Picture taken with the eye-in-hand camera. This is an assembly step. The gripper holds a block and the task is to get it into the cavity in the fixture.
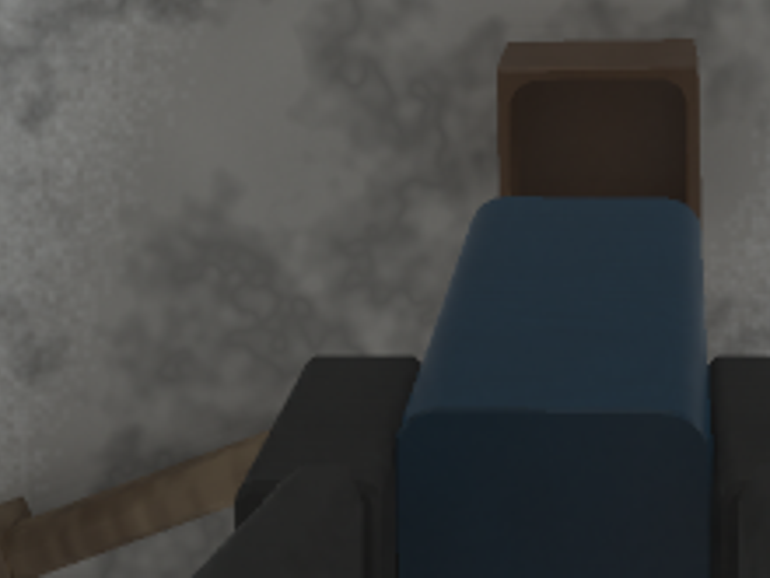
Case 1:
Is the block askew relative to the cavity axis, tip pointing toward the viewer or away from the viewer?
toward

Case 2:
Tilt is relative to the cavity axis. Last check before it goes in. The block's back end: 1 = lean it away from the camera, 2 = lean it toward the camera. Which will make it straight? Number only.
2

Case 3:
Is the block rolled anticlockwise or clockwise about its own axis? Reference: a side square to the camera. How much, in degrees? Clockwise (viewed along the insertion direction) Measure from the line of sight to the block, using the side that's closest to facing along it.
anticlockwise, 7 degrees

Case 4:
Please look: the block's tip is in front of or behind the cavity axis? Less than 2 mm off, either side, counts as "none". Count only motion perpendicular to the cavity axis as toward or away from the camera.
none

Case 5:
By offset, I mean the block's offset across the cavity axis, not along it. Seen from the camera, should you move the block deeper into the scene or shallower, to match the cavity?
Deeper

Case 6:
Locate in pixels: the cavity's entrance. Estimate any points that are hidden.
(599, 168)

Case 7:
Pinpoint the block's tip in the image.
(585, 308)

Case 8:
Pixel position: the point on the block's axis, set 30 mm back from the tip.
(558, 522)

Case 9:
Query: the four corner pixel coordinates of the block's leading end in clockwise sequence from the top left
(469, 195), (701, 197), (700, 420), (472, 416)

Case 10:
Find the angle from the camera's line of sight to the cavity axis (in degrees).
19 degrees

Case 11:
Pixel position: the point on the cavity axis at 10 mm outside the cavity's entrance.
(596, 196)

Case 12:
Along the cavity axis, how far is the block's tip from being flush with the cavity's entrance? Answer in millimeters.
43 mm

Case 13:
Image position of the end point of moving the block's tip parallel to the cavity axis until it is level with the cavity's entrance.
(600, 160)

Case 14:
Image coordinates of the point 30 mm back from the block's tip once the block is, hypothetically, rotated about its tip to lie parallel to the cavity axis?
(568, 493)
